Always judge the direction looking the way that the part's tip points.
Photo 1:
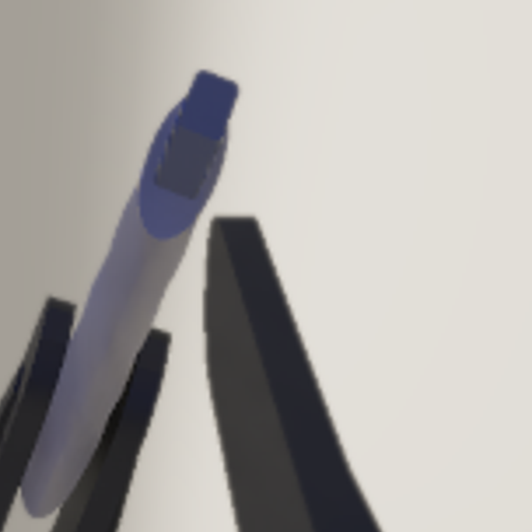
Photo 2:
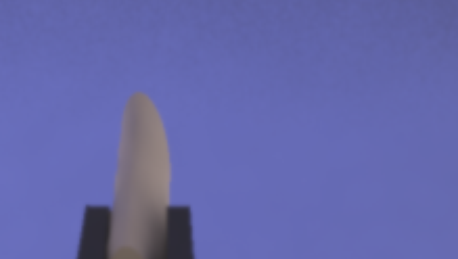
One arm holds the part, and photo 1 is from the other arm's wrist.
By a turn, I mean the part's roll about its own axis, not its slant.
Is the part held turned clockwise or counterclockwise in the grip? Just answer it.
counterclockwise

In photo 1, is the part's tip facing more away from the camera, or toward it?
toward
